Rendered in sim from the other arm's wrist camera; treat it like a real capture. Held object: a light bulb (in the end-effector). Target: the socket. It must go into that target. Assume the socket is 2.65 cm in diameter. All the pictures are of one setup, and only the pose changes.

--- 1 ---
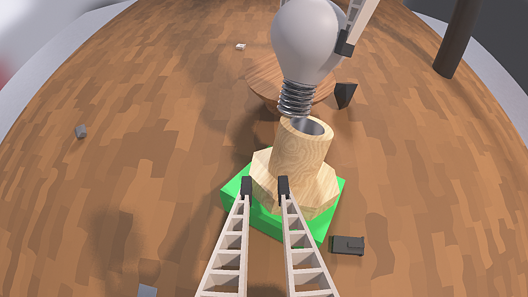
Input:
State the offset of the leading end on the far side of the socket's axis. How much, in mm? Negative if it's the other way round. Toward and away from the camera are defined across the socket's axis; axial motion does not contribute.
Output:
13

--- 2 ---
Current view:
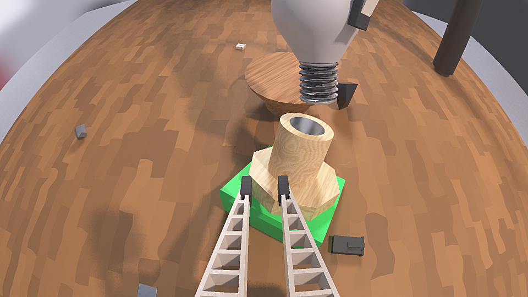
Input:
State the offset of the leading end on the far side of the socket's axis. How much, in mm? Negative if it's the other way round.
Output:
-3

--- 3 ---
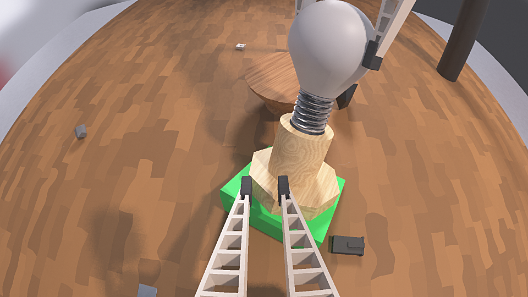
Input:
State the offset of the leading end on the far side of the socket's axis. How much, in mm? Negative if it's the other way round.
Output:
0

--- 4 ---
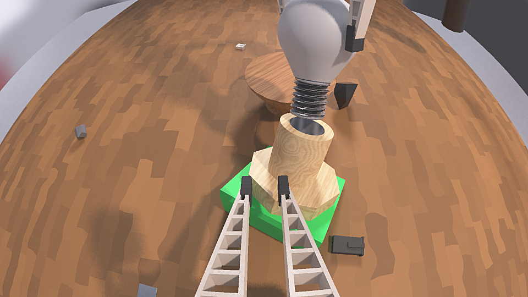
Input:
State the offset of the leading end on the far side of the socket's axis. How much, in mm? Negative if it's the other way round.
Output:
3

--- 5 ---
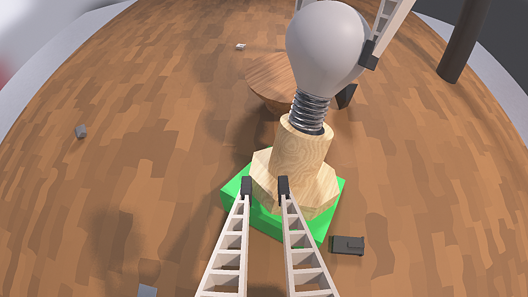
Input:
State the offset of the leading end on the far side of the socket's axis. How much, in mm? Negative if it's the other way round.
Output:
2

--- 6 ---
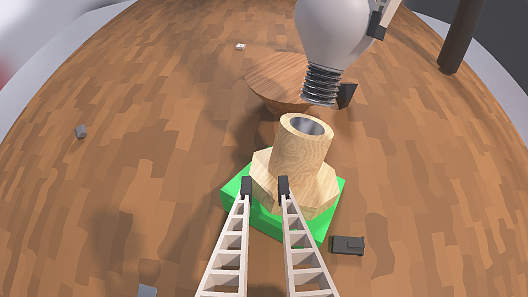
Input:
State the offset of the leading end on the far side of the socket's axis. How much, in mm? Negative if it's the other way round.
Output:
4

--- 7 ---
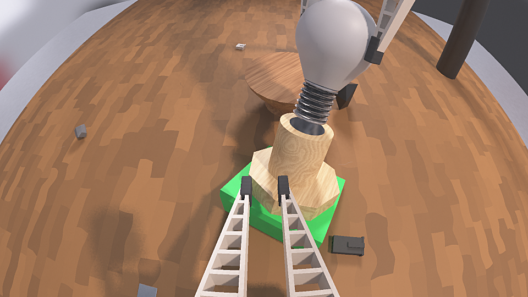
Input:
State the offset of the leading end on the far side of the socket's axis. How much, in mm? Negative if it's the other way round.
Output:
3

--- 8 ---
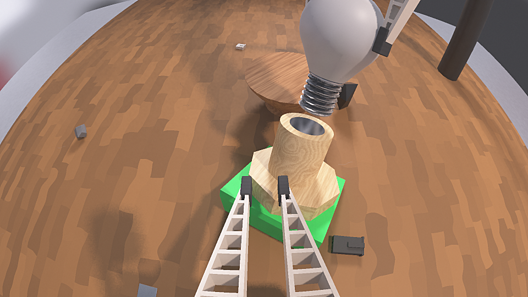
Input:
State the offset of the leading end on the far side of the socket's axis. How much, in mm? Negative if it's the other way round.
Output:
6
